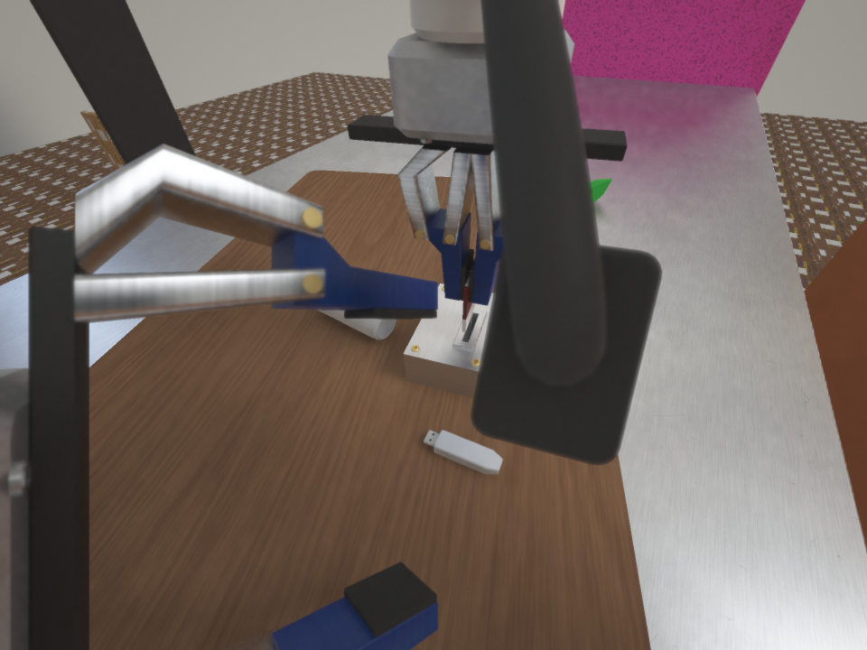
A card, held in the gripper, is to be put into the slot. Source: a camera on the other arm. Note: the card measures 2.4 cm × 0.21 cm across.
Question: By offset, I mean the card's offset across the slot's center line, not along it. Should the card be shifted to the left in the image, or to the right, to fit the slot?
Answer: It should be shifted to the right.
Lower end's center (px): [468, 318]
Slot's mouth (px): [470, 326]
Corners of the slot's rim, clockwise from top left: [472, 312], [478, 314], [468, 342], [462, 340]
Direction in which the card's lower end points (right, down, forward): [0.03, 0.72, 0.69]

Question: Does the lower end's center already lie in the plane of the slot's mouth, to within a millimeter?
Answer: No
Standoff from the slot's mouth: 5.9 mm
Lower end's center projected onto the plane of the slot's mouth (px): [468, 325]
